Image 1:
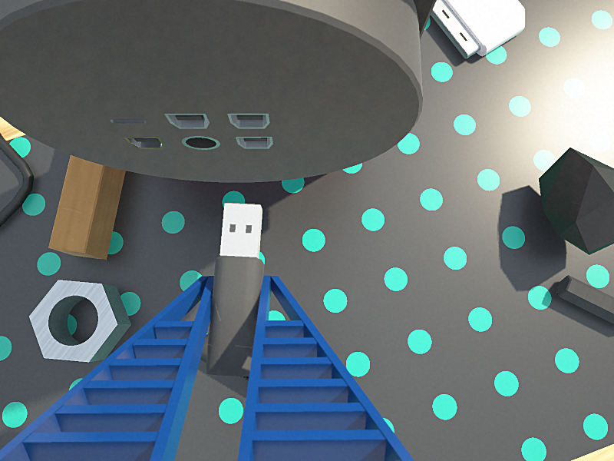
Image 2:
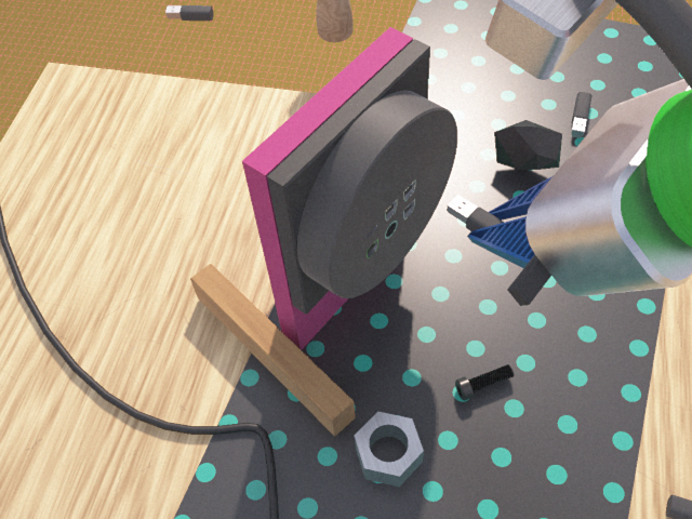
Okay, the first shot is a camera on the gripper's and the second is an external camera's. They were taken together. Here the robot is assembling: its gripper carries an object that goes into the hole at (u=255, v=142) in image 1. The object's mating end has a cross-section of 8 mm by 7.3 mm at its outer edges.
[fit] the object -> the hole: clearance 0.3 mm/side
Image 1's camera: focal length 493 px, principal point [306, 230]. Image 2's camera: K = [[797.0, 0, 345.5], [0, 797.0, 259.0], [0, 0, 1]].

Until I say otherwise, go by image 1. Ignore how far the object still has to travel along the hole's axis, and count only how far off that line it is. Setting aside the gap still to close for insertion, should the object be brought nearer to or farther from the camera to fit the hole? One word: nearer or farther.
farther
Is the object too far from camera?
No
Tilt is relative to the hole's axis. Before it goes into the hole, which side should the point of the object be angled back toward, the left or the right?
It should be angled back toward the left.
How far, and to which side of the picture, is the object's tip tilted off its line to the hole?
4° to the right
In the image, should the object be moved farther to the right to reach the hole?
Yes
